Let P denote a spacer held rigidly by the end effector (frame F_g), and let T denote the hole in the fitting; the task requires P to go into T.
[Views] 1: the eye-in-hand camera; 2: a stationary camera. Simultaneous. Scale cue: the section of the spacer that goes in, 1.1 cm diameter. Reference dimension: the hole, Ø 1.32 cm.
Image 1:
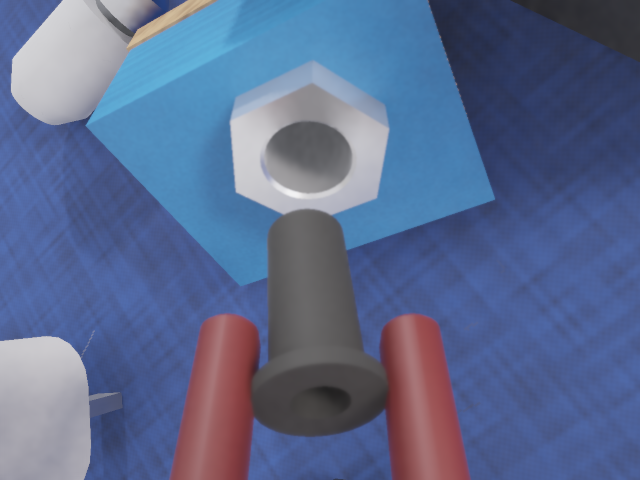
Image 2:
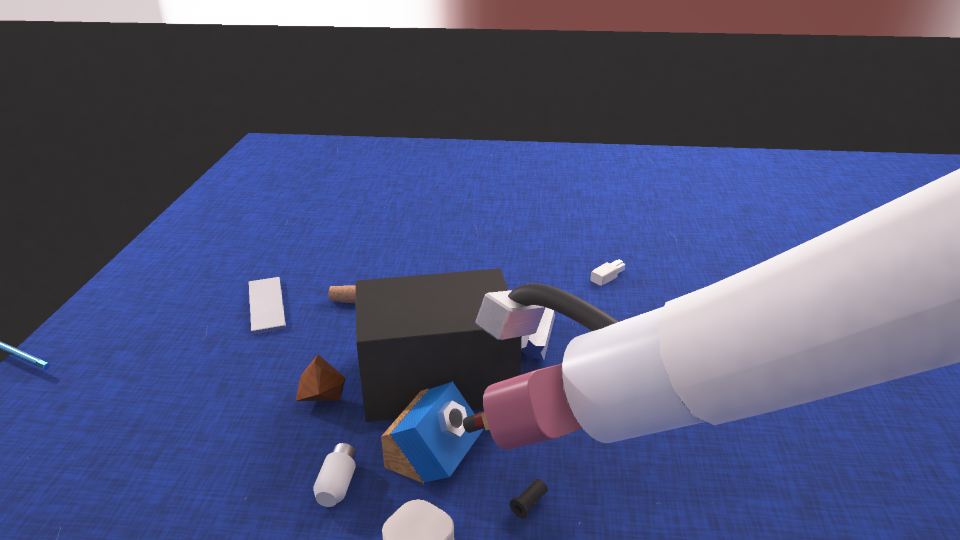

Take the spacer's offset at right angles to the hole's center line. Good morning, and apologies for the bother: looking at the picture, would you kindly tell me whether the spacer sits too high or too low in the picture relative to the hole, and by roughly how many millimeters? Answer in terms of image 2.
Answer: Too low, by 6.4 mm
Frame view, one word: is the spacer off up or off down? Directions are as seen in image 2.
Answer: down
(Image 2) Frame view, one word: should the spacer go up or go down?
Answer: up
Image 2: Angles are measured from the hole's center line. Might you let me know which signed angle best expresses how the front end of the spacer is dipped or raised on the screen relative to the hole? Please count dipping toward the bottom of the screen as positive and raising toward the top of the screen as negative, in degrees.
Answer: +3°
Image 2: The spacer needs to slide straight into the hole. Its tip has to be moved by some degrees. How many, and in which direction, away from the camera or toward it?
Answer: 5 degrees, away from the camera.
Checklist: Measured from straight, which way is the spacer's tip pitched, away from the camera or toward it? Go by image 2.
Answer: The tip is pitched 5° toward the camera.
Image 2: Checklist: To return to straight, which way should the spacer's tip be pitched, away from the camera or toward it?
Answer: The tip should be pitched 5° away from the camera.
